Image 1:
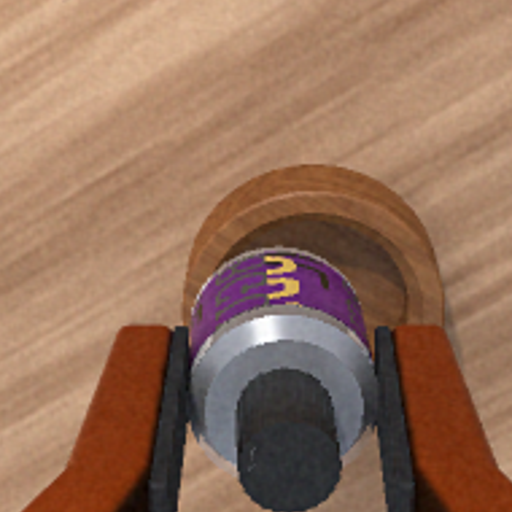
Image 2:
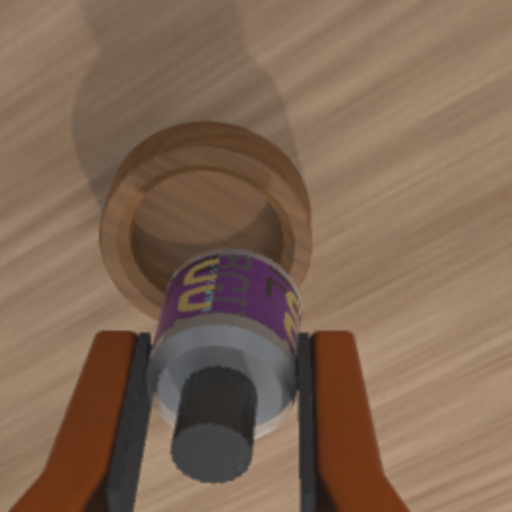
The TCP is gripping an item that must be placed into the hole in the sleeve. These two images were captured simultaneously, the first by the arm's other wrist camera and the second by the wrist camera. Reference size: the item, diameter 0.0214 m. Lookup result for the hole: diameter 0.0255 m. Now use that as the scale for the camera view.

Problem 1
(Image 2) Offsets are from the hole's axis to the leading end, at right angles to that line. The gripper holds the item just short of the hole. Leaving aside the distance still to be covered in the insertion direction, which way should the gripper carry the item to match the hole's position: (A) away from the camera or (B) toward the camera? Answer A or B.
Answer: B
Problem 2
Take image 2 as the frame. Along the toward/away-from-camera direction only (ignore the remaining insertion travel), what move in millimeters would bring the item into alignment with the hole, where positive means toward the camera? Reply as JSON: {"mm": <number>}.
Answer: {"mm": 3.3}
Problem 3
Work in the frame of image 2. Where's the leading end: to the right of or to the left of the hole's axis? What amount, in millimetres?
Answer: 5.4 mm right
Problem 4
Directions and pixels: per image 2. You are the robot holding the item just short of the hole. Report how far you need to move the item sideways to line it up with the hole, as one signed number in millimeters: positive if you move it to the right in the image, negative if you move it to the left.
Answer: -5.4 mm
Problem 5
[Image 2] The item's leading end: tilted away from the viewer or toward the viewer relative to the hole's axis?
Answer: toward
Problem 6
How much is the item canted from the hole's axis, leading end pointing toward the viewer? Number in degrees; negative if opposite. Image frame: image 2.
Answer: 2
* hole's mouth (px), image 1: (313, 315)
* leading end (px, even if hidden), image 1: (276, 320)
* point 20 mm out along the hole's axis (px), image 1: (317, 388)
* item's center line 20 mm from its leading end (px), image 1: (283, 395)
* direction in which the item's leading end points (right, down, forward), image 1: [-0.04, -0.32, 0.95]
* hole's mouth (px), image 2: (205, 247)
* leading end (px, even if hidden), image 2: (234, 300)
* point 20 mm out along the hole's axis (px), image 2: (197, 314)
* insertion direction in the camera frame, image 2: [0.00, -0.60, 0.80]
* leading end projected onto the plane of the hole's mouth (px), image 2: (236, 268)
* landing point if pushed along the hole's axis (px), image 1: (276, 288)
